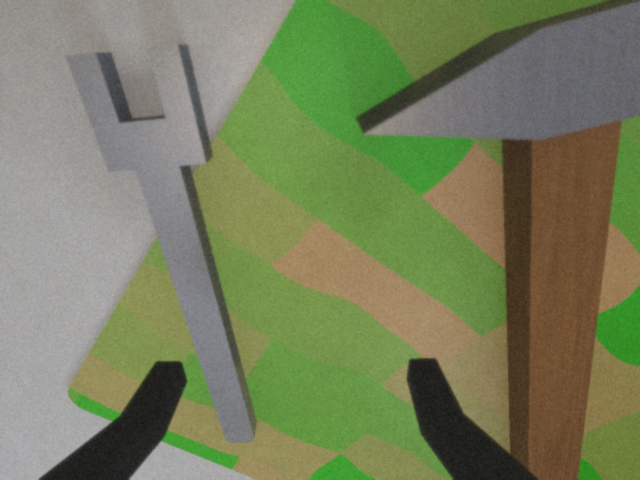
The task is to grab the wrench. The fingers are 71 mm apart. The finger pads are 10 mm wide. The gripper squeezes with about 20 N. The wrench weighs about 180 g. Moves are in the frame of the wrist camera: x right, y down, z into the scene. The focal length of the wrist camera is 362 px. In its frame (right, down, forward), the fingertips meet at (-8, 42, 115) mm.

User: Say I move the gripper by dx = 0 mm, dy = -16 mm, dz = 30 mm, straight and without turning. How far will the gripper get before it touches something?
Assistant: About 28 mm

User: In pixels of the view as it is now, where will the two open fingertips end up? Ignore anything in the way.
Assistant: (213, 306) and (389, 303)
